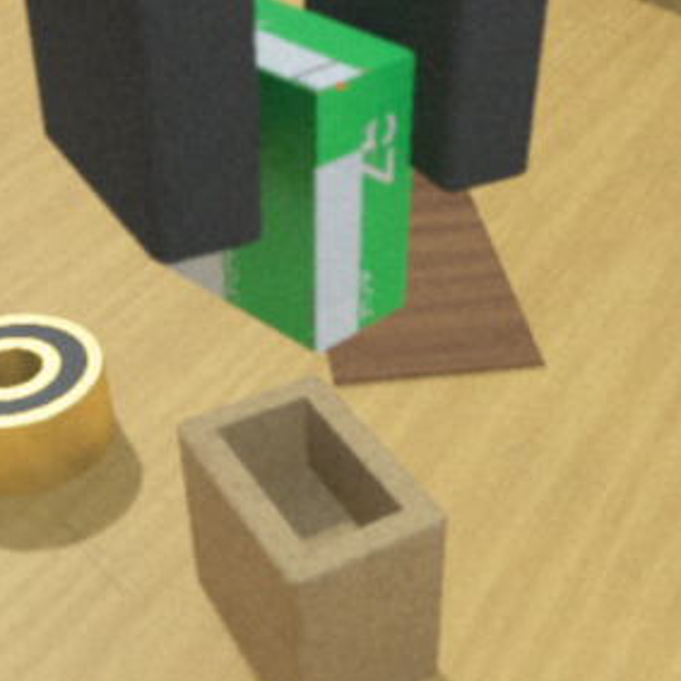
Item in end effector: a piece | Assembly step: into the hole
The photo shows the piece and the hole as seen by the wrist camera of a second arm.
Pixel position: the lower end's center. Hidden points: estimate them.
[274, 282]
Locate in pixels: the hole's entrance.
[306, 467]
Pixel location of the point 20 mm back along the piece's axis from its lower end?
[270, 85]
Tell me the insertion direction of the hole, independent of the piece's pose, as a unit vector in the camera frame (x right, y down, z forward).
[-0.03, 0.76, 0.65]
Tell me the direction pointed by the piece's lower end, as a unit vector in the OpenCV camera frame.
[-0.05, 0.78, 0.63]
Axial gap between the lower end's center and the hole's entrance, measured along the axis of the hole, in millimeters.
30.2 mm
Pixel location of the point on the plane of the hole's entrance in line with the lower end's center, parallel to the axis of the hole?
[288, 505]
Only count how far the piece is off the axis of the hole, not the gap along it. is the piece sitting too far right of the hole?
no
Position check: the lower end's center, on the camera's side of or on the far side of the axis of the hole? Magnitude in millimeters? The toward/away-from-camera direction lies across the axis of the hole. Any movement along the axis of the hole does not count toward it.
Camera's side, 6.1 mm
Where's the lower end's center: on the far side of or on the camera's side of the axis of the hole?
Camera's side
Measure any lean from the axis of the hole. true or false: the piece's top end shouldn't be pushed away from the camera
true
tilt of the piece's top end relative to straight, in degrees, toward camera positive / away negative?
-2°
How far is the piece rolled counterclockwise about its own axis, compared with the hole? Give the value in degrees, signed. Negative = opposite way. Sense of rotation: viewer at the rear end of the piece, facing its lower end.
16
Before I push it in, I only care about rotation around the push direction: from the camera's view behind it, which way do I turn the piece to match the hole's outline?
Clockwise
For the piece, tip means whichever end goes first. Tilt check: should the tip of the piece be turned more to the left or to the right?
right
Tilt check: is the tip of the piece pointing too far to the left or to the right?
left
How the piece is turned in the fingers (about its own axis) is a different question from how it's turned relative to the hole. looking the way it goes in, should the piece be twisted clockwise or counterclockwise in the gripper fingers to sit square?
clockwise
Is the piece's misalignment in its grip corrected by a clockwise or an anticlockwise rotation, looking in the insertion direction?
Clockwise
